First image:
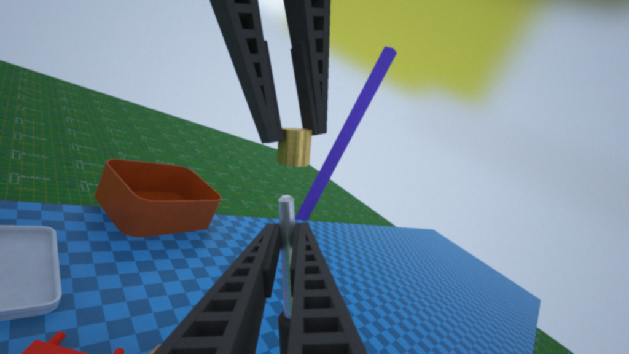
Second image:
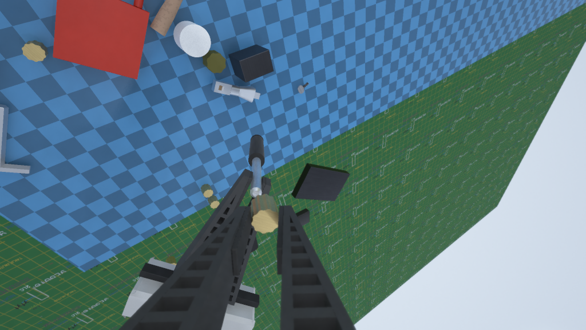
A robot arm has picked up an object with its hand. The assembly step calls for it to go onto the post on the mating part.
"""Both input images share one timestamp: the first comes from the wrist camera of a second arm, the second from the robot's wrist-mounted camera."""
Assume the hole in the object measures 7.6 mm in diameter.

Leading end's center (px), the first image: [293, 163]
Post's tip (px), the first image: [285, 196]
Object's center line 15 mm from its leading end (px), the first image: [295, 130]
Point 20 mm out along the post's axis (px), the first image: [283, 153]
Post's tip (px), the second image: [255, 193]
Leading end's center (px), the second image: [263, 205]
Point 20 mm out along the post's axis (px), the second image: [255, 209]
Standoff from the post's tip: 15.2 mm
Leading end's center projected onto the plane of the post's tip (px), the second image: [262, 193]
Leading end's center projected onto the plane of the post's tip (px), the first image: [294, 195]
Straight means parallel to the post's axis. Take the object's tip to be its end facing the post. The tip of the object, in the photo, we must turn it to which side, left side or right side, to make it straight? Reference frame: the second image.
right
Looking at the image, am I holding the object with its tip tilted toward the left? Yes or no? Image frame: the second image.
Yes
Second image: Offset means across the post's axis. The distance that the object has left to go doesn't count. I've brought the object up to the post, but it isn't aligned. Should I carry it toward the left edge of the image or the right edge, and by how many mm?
The left edge, 4.3 mm
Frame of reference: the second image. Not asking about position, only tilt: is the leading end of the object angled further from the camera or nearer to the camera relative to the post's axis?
Nearer
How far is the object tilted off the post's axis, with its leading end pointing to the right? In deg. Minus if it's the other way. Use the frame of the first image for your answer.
-6
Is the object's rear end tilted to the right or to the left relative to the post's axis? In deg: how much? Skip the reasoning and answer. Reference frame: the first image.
Right, 6°
